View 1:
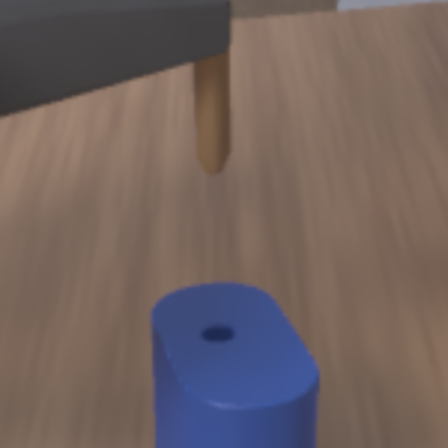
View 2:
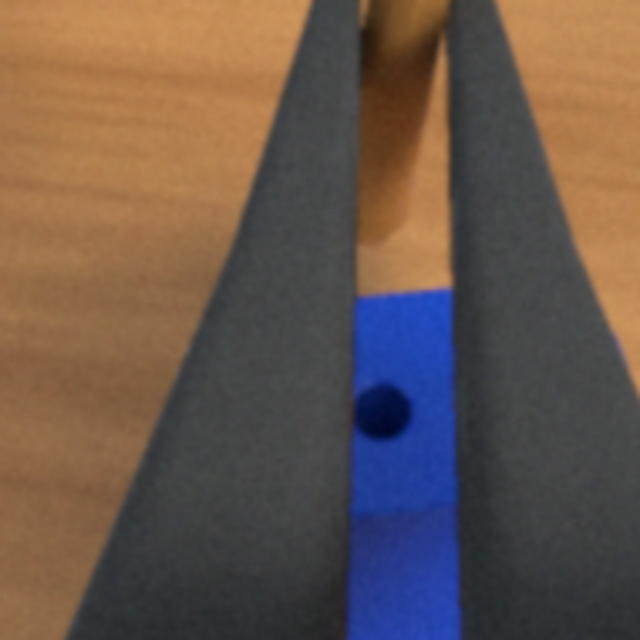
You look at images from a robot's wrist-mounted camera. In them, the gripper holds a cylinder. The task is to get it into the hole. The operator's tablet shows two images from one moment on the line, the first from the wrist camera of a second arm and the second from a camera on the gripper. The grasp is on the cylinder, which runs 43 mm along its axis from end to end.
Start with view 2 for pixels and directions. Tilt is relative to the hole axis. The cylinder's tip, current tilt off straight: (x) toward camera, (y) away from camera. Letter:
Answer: y
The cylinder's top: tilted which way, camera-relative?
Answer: Toward the camera.
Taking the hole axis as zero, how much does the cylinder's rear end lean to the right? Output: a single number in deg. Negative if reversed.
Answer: 7
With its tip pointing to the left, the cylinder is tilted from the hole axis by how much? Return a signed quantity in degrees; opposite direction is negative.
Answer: 7
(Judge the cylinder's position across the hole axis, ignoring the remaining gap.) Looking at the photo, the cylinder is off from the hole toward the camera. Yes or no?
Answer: Yes
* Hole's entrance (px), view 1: (218, 332)
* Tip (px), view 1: (213, 169)
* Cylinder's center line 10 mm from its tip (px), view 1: (212, 114)
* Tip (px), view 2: (370, 230)
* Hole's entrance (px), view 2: (382, 409)
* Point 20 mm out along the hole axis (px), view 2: (375, 297)
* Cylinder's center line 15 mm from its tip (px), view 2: (387, 123)
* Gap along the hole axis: 31 mm
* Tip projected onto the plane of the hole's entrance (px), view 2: (381, 415)
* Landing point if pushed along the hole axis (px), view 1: (214, 332)
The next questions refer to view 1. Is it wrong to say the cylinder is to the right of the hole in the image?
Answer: Yes
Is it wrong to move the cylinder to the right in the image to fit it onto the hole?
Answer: No
